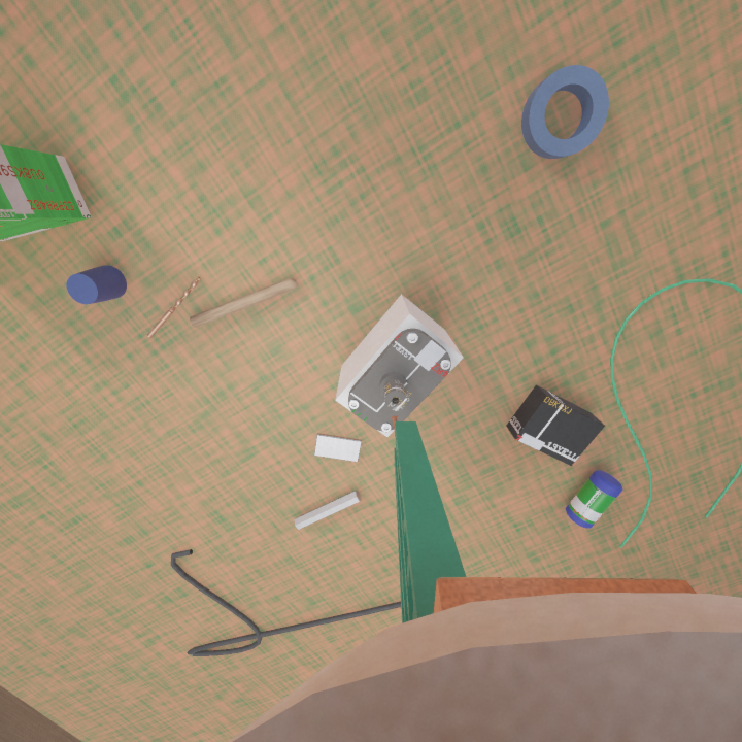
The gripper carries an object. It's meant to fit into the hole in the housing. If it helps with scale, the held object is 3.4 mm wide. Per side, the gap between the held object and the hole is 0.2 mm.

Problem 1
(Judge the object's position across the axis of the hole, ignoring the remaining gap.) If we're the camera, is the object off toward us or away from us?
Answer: away from us
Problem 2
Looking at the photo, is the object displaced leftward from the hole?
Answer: Yes
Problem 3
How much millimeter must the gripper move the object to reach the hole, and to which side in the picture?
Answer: 1.5 mm to the right
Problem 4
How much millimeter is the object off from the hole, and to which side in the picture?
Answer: 1.5 mm to the left
